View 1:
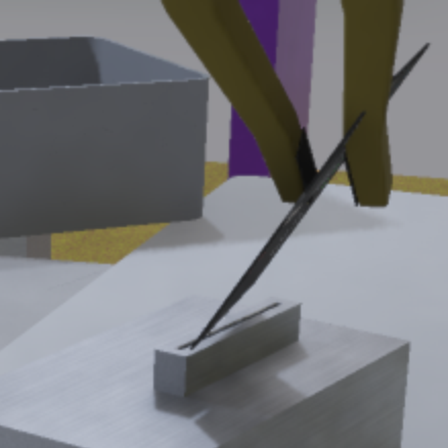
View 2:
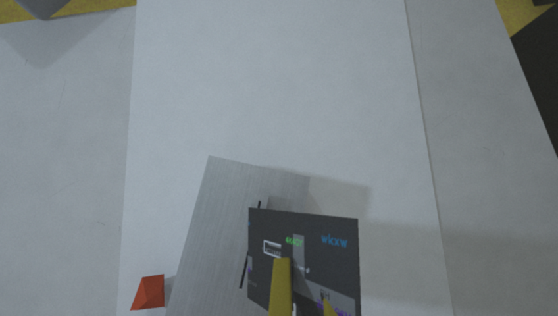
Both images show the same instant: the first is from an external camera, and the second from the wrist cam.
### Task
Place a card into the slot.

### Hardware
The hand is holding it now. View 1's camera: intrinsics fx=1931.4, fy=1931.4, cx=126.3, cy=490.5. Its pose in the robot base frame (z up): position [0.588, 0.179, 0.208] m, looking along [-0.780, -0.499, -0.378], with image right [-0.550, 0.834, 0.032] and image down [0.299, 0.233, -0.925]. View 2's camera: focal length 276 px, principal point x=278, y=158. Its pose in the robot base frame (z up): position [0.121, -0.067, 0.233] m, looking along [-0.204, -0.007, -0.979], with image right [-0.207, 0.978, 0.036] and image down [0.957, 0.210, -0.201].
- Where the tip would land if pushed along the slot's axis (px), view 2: x=248, y=250
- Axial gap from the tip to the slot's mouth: 0.0039 m

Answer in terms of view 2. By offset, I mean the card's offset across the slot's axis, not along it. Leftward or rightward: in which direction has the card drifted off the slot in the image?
Leftward

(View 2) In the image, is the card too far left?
Yes
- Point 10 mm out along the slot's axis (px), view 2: x=249, y=245
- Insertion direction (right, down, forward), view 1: [-0.03, 0.93, 0.38]

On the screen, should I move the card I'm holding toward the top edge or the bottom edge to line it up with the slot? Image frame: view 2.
top

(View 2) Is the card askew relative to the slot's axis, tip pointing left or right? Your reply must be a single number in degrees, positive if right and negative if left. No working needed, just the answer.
-32

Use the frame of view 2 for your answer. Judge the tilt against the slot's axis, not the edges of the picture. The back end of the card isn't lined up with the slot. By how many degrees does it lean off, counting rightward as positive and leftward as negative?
+32°
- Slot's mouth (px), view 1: x=230, y=325
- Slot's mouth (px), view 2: x=250, y=243
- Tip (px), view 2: x=248, y=251
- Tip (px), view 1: x=223, y=314
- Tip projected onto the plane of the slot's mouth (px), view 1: x=222, y=328
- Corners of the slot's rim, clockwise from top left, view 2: x=258, y=202, x=261, y=202, x=242, y=288, x=239, y=287
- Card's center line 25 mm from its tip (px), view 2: x=270, y=259

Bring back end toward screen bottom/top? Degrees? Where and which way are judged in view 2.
Toward screen top, 4°

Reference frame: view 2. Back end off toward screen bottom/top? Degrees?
Toward screen bottom, 4°

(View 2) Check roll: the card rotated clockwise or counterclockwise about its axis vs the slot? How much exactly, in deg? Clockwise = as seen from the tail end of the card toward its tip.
14° counterclockwise

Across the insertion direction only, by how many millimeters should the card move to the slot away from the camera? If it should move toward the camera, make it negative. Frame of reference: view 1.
+3.7 mm

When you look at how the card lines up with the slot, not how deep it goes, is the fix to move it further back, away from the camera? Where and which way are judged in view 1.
Yes
